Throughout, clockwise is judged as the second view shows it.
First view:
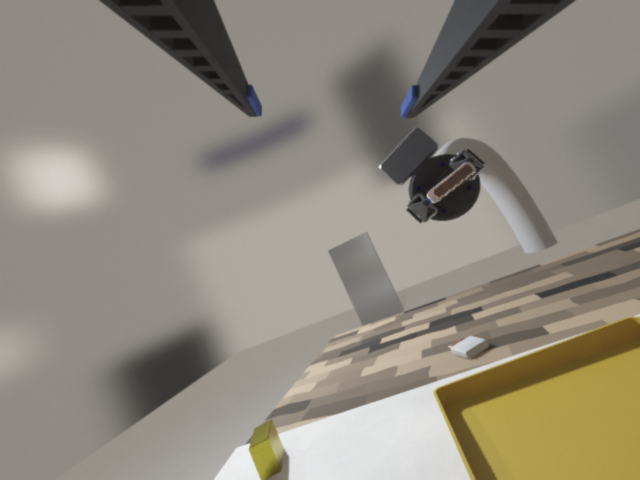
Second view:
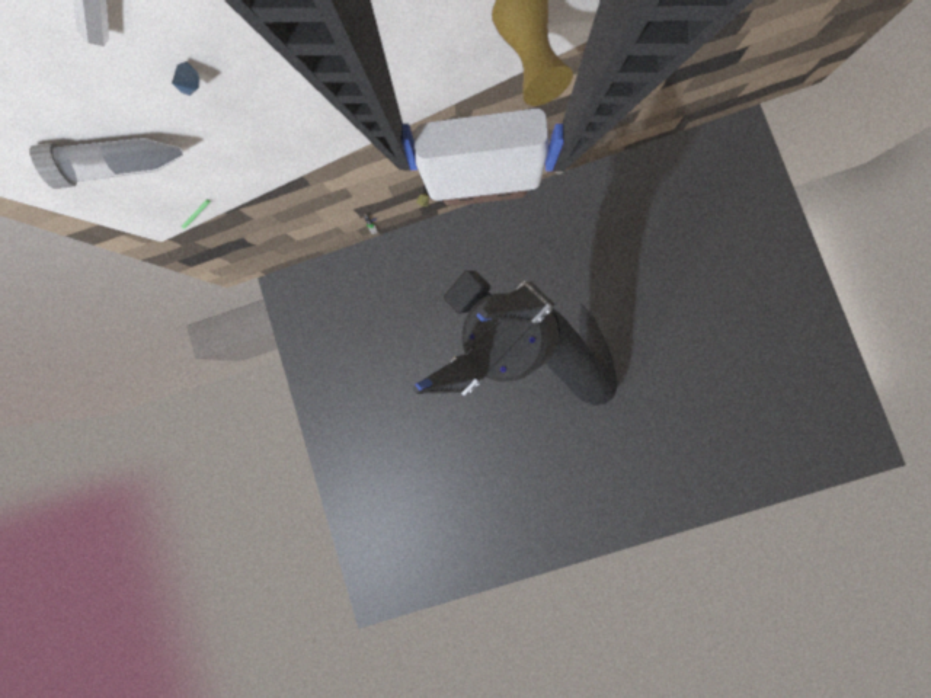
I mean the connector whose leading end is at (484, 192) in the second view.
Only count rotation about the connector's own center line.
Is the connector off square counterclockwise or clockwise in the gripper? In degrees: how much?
Counterclockwise, 6°

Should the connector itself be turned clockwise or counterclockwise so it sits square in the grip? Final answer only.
Clockwise
